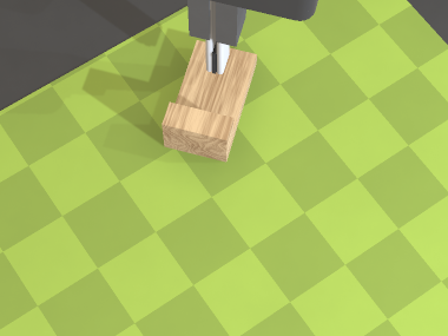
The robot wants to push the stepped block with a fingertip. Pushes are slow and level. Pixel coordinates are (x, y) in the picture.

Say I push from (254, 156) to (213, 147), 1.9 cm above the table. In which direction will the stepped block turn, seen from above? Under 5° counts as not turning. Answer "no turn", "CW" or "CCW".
CW
